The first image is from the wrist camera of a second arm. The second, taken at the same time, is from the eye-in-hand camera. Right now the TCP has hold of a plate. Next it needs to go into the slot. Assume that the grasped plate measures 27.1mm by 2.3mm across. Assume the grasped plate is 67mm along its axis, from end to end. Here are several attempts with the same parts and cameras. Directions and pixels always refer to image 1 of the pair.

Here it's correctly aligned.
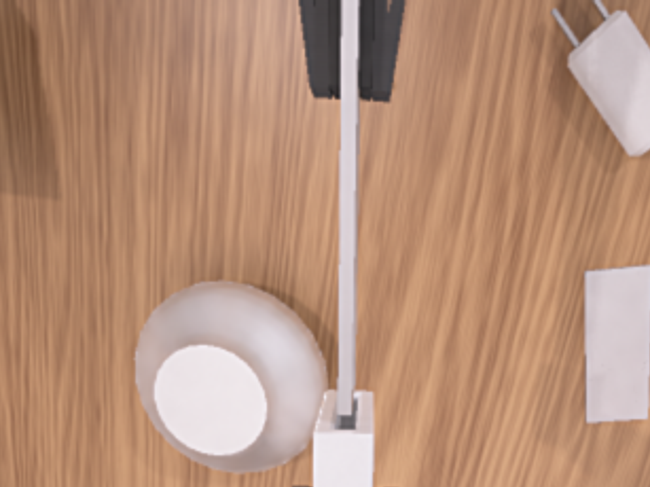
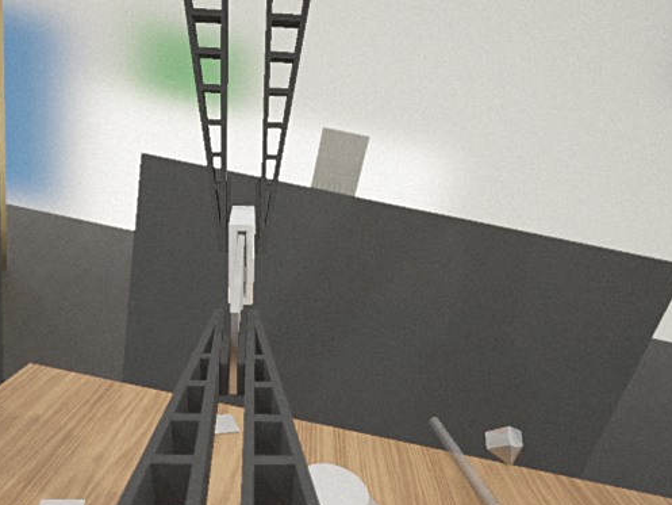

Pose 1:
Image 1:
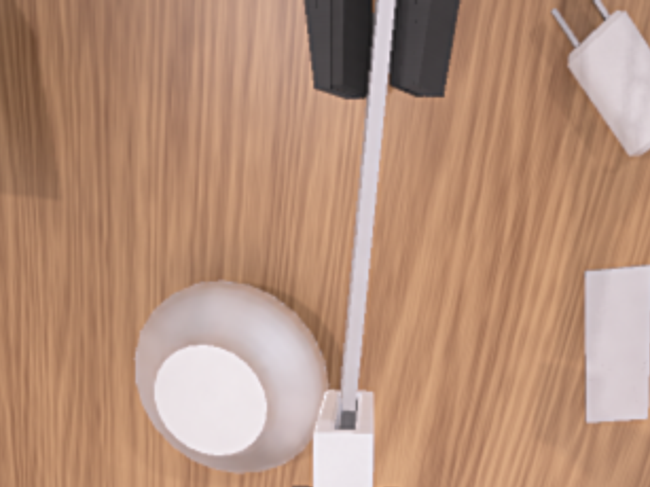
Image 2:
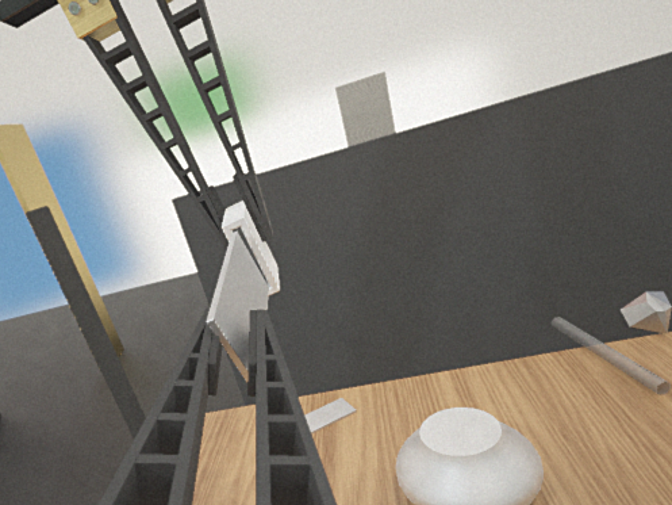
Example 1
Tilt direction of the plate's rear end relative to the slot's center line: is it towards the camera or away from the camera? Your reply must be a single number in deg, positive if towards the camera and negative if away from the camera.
-1
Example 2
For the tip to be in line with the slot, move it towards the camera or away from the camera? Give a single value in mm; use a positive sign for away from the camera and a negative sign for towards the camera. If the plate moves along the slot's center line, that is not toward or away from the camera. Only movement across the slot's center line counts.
0.6
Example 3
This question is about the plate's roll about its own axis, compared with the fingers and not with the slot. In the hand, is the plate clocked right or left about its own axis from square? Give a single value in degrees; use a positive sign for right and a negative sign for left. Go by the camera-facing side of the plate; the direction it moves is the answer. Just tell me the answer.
30
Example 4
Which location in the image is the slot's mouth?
x=347, y=409
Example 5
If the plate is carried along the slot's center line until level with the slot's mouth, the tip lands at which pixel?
x=347, y=410

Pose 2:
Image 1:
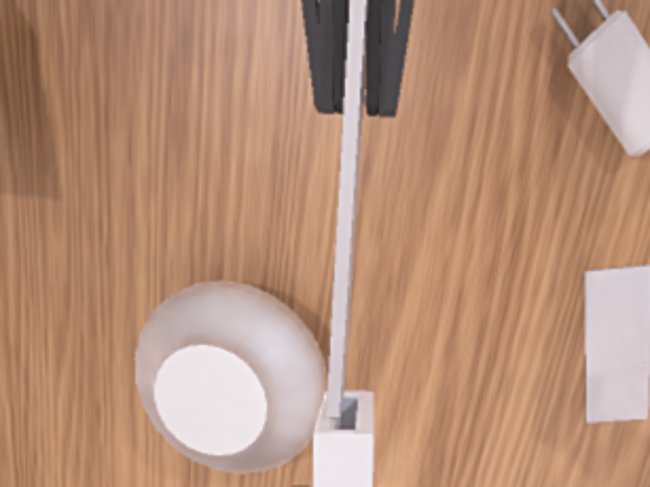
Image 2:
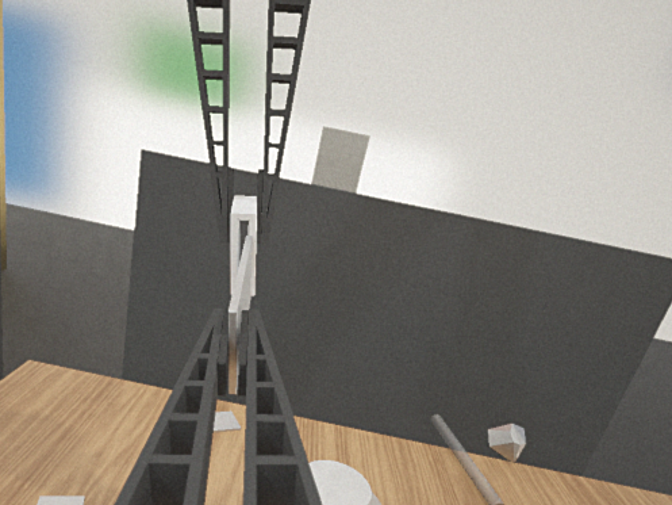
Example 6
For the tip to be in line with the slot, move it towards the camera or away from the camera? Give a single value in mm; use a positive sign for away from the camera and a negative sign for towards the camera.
-4.9
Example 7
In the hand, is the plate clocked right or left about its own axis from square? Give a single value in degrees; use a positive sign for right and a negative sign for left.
0
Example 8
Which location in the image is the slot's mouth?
x=347, y=409
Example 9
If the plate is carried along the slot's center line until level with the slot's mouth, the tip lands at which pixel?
x=336, y=403

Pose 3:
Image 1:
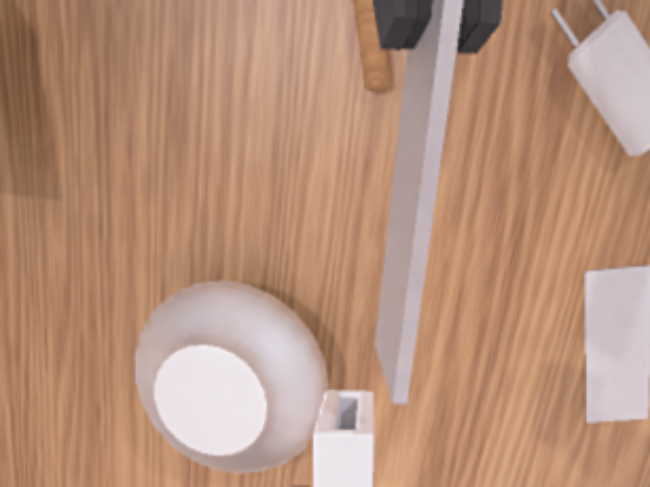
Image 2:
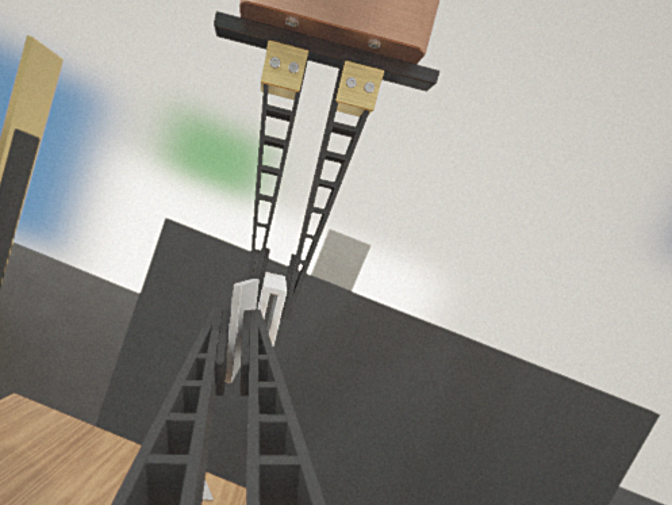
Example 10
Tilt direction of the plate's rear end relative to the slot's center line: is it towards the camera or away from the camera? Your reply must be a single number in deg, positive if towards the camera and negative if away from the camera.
10
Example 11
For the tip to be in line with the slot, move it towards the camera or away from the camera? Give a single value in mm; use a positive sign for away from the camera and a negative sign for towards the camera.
7.4
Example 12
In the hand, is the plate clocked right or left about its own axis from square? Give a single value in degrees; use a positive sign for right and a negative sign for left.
-5
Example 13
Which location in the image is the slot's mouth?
x=347, y=409
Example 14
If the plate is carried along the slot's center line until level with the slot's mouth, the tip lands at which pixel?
x=387, y=420

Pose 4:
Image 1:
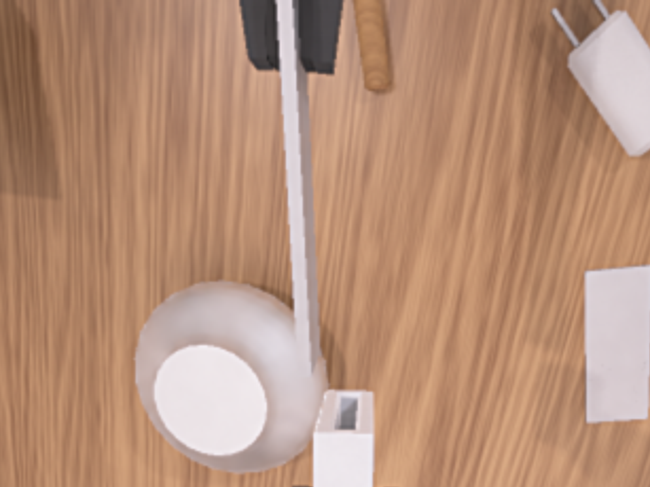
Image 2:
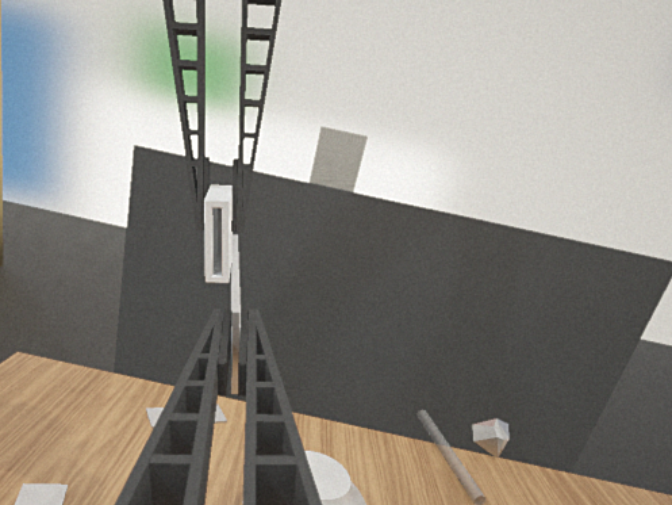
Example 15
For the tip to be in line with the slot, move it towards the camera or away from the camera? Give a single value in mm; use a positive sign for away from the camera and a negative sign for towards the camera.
-7.9
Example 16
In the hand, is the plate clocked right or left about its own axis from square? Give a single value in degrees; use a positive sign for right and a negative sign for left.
0
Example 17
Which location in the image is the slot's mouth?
x=347, y=409
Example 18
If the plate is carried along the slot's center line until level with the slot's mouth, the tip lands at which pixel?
x=310, y=399

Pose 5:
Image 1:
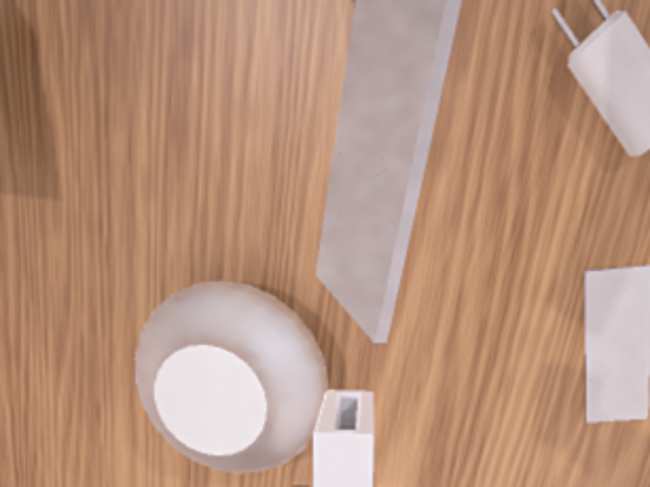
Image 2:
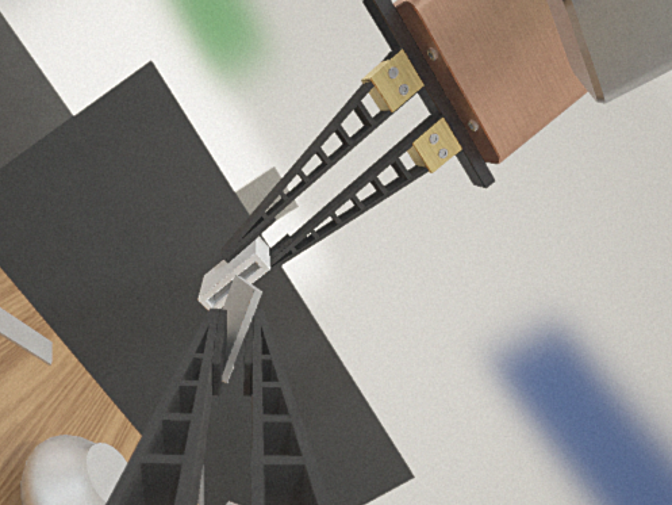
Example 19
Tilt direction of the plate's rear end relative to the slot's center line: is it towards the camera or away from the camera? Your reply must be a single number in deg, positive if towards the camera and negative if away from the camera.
18
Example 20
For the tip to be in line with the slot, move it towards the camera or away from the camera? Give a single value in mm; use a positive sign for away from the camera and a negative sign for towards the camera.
-2.9
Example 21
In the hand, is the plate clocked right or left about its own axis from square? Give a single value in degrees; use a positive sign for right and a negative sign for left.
-19
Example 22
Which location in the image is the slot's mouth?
x=347, y=409
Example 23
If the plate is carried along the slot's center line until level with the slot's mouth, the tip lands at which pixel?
x=347, y=405
